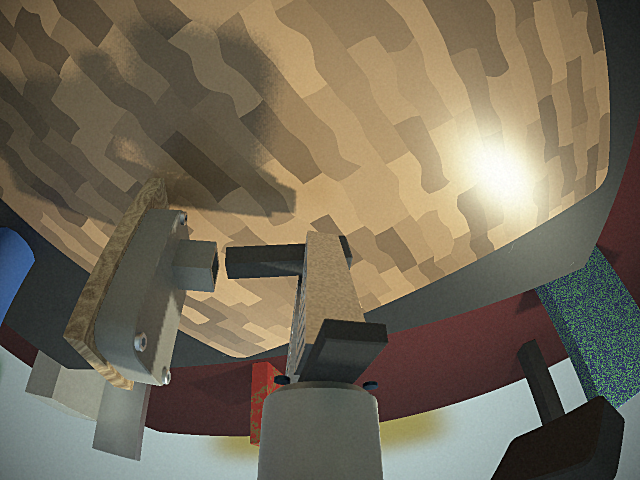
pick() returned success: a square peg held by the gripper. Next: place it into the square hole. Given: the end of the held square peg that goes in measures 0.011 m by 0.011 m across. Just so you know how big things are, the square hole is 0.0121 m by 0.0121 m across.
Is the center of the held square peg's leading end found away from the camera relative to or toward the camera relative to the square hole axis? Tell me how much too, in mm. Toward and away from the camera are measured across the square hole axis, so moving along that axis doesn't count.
Unclear from this view: probably between 5 mm toward and 6 mm away. A closer look or another angle would help.

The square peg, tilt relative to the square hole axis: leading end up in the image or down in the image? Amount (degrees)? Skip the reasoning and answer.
down, 6 degrees

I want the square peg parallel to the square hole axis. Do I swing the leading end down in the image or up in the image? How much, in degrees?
up, 6 degrees

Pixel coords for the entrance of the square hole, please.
(215, 267)

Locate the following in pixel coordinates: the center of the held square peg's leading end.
(227, 263)

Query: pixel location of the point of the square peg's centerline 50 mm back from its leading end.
(329, 257)

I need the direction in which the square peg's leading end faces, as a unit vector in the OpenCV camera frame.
[-0.98, 0.04, -0.18]

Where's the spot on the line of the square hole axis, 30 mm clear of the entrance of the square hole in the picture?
(277, 271)

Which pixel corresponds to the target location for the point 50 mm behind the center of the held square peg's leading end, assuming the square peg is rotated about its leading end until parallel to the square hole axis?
(329, 269)

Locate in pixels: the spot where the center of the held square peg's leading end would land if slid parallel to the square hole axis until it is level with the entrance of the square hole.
(216, 262)

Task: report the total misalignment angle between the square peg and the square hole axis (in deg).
6 degrees
